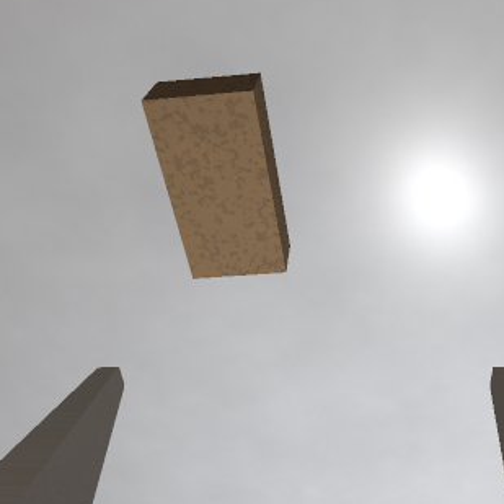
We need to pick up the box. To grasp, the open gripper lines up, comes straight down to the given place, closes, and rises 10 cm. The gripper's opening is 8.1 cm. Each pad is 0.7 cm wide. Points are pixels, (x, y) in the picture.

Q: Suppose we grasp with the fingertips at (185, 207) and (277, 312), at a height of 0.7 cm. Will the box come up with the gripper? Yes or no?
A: No
